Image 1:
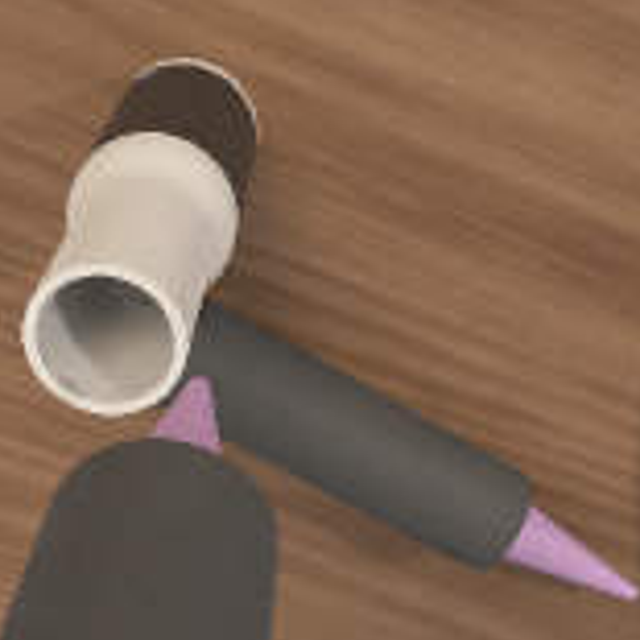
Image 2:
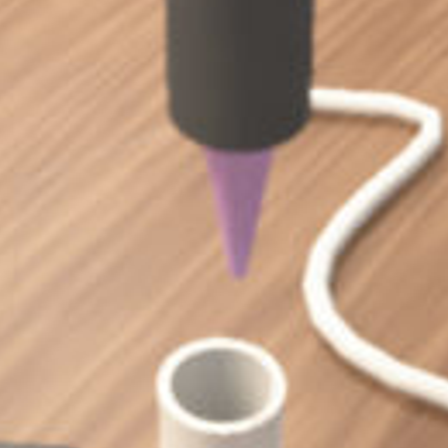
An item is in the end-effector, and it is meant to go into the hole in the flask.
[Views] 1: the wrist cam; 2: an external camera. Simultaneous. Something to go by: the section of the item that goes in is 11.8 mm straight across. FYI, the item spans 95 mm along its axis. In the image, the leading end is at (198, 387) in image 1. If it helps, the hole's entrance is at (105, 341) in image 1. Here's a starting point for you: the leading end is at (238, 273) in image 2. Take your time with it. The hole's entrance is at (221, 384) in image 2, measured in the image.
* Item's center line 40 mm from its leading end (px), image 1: (146, 609)
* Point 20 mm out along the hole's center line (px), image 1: (72, 424)
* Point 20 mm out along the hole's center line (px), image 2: (221, 279)
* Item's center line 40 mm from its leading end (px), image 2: (239, 47)
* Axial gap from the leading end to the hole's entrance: 11.1 mm
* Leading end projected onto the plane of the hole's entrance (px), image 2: (237, 329)
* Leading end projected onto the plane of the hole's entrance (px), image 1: (208, 344)
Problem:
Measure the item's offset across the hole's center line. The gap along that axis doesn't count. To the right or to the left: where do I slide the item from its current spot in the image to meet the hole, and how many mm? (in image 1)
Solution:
To the left, 10.7 mm
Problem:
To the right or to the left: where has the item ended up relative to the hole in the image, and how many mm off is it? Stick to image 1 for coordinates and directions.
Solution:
To the right, 10.7 mm
